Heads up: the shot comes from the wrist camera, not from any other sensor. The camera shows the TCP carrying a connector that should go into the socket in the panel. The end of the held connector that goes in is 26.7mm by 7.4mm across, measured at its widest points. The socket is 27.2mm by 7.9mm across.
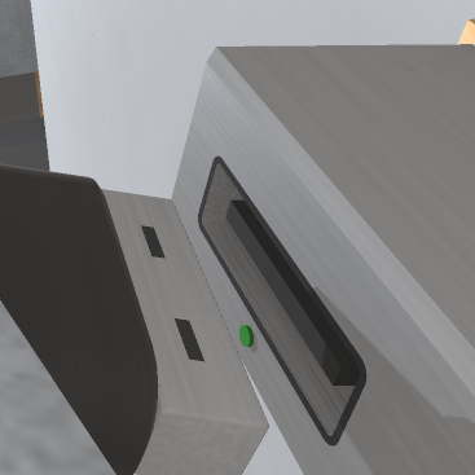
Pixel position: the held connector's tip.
(199, 326)

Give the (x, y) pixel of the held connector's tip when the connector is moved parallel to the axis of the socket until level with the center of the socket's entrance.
(296, 325)

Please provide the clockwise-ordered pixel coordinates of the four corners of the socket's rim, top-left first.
(217, 160), (362, 371), (330, 439), (200, 221)

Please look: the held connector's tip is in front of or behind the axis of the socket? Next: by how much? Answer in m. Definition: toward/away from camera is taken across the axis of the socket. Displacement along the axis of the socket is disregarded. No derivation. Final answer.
0.004 m in front

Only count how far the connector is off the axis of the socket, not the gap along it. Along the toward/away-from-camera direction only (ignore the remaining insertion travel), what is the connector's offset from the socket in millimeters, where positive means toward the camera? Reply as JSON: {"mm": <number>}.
{"mm": 4}

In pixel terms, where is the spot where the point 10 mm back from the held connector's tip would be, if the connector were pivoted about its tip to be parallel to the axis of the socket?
(81, 326)

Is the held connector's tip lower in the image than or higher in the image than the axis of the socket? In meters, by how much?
0.004 m lower

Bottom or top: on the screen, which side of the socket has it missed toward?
bottom

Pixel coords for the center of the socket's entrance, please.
(267, 282)

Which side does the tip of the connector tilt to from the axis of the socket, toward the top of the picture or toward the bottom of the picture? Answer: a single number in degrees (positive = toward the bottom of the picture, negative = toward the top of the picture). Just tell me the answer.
8.9

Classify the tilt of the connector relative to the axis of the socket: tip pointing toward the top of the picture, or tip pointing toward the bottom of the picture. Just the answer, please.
down

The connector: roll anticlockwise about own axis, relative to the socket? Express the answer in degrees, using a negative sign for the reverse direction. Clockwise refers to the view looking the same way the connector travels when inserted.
0.7

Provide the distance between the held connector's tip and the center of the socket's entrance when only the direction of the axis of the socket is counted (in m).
0.008
